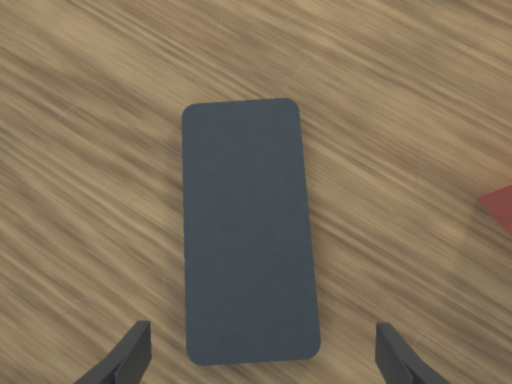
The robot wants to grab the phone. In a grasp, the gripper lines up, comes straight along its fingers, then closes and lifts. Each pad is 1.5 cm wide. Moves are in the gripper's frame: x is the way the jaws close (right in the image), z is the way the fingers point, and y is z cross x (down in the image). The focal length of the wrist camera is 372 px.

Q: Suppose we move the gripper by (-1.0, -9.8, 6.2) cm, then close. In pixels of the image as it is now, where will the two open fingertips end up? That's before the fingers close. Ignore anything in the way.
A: (160, 94) and (326, 93)

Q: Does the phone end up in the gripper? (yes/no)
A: no
